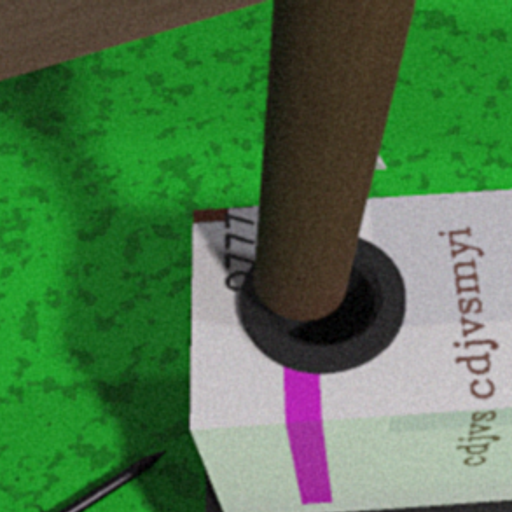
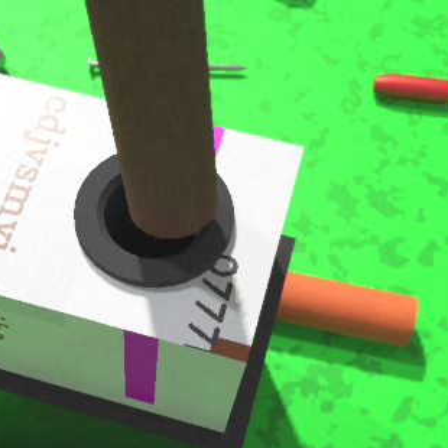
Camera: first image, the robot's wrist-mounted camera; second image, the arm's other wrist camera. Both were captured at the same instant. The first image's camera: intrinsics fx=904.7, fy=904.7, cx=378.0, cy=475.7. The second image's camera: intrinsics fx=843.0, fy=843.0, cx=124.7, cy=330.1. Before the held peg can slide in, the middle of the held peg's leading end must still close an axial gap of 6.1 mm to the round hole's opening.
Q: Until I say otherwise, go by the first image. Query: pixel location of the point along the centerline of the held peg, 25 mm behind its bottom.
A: (311, 206)

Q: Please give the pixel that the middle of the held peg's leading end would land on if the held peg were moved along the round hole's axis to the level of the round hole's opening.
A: (302, 296)

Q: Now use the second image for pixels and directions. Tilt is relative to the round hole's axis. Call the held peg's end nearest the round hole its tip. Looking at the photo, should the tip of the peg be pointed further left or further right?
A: It should be pointed further left.

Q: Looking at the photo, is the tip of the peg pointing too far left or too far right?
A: It's pointing too far right.

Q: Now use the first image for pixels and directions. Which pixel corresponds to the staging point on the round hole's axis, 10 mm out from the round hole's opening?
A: (320, 268)

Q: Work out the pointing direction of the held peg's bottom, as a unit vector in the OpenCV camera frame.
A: [-0.17, 0.36, 0.92]

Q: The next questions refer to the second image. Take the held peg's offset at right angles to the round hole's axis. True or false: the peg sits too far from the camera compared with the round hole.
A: False

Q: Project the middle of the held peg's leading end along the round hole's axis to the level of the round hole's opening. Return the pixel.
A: (172, 217)

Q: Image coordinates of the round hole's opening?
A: (153, 211)

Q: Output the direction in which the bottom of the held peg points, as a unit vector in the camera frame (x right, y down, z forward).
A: [0.14, 0.52, 0.84]

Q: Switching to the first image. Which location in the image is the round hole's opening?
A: (323, 296)

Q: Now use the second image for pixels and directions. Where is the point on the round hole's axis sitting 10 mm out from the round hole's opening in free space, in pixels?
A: (155, 186)

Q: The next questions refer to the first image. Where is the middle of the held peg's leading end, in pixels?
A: (300, 279)

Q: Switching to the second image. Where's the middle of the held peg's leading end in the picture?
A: (173, 202)

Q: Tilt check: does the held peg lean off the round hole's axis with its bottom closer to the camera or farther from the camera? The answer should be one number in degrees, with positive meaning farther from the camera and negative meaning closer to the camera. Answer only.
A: -7

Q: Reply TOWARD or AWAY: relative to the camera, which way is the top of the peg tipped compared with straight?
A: AWAY

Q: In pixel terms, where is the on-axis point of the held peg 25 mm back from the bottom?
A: (161, 121)
